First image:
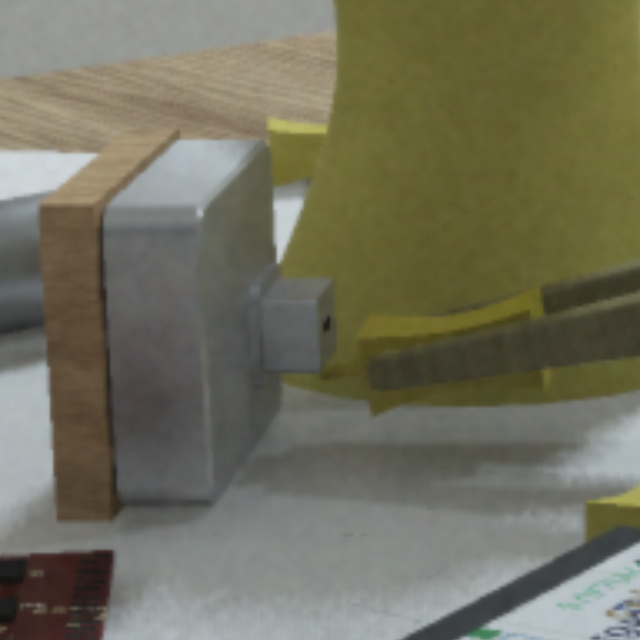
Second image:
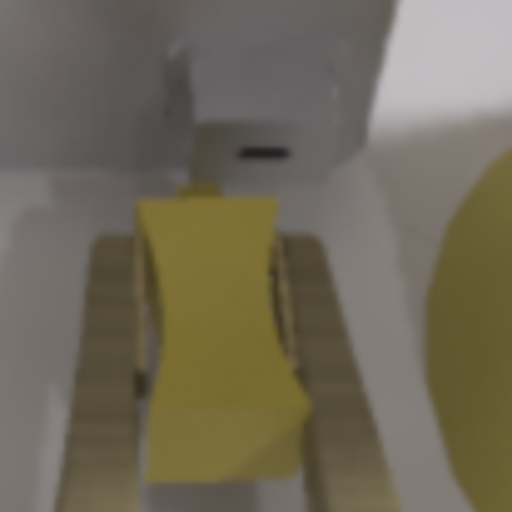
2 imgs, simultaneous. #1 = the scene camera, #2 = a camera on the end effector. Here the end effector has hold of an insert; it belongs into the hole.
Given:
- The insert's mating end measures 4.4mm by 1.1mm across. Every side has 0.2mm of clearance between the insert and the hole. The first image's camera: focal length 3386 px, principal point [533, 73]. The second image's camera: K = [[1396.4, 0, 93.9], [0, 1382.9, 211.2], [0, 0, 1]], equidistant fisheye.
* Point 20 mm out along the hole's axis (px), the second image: [281, 340]
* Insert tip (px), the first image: [323, 372]
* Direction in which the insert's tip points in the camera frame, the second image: [-0.02, -0.73, 0.69]
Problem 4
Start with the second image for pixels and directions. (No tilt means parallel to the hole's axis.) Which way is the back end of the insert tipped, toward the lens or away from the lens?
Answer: Toward the lens
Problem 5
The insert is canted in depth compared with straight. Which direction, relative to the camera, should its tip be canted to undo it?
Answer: Toward the camera
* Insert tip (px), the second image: [199, 188]
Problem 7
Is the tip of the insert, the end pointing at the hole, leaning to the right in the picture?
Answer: No
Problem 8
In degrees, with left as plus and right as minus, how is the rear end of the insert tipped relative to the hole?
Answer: -2°
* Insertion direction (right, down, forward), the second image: [-0.01, -0.83, 0.56]
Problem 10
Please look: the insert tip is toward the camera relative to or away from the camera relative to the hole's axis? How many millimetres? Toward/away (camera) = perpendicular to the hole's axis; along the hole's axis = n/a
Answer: 4.3 mm away
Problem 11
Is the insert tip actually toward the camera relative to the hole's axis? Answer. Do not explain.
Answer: No
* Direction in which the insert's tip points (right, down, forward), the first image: [-0.98, 0.17, 0.13]
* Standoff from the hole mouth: 0.3 mm
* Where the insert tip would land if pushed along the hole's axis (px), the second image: [199, 186]
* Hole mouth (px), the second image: [263, 154]
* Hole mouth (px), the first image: [327, 324]
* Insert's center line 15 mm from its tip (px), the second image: [211, 308]
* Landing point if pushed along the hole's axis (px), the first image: [321, 372]
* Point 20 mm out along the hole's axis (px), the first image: [474, 324]
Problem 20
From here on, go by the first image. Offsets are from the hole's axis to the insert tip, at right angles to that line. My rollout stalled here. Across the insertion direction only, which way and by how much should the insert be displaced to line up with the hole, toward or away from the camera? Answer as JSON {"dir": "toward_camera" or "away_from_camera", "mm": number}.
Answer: {"dir": "away_from_camera", "mm": 4.2}
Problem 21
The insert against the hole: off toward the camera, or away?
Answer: toward the camera
